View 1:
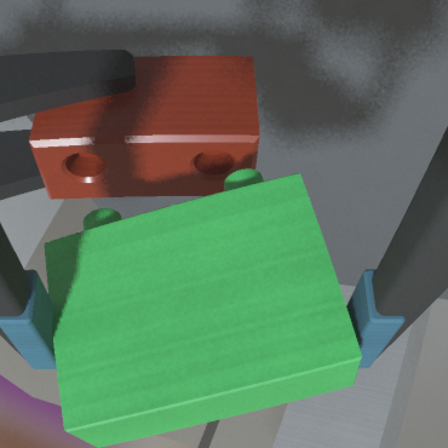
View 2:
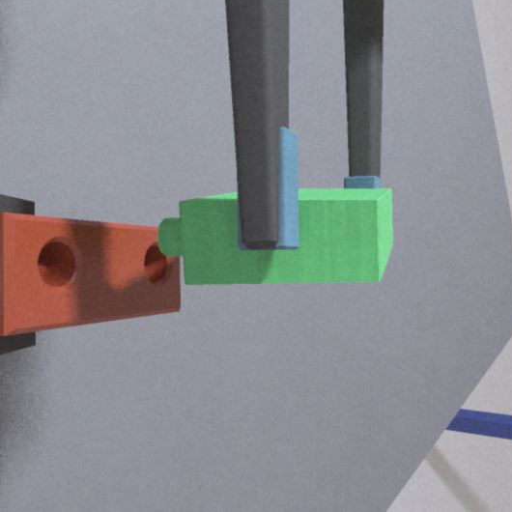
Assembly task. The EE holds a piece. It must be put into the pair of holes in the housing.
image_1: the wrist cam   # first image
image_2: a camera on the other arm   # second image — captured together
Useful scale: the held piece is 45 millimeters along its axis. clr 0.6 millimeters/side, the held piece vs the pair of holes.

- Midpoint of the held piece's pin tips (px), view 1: (171, 198)
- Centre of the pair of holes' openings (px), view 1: (148, 166)
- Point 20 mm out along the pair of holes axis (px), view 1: (144, 238)
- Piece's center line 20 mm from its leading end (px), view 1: (189, 281)
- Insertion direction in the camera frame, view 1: [-0.01, -0.93, 0.37]
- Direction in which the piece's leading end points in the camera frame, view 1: [-0.20, -0.91, 0.35]
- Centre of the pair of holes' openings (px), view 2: (115, 263)
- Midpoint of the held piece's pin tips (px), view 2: (193, 229)
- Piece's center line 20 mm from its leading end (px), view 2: (279, 228)
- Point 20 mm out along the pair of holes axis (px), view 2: (197, 261)
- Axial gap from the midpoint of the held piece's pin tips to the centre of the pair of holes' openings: 15.2 mm
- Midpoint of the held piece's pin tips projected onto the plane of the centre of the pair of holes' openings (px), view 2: (133, 230)
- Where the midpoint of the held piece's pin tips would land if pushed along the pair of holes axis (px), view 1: (173, 143)
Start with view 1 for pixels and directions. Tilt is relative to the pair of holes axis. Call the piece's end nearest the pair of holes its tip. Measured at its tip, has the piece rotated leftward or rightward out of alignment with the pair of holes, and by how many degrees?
Leftward, 11°
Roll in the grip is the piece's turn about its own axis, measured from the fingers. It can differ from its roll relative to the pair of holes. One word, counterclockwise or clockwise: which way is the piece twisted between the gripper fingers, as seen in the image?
counterclockwise
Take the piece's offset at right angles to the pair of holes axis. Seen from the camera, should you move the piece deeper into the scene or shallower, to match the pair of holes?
Deeper
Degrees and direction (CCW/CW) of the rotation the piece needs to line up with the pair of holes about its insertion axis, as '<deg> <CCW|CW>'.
10 CW
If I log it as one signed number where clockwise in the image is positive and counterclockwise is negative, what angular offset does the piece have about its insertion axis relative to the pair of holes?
-10°
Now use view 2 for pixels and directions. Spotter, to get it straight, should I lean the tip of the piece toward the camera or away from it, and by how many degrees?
Away from the camera, 11°
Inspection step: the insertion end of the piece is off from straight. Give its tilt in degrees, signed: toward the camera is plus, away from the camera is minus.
11°
